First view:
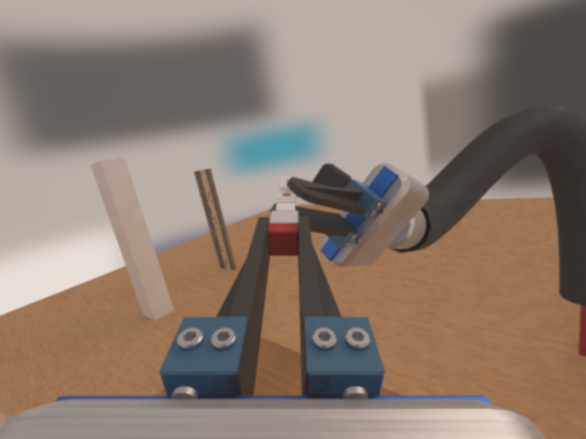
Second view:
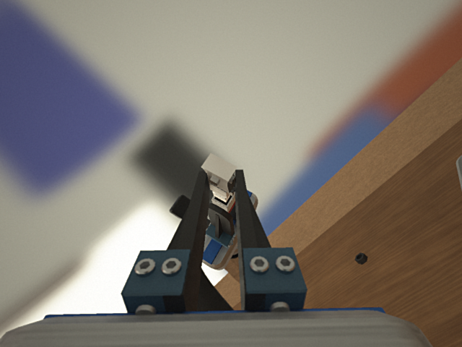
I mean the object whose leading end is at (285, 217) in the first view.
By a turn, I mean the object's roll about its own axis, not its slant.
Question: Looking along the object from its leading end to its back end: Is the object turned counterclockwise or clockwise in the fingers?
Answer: counterclockwise
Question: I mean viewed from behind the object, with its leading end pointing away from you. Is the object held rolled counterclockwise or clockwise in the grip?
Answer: clockwise
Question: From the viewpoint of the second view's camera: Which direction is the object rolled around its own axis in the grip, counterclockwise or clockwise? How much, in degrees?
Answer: clockwise, 31.4 degrees
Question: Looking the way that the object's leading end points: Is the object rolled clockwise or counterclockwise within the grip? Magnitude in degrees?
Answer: clockwise, 31.4 degrees
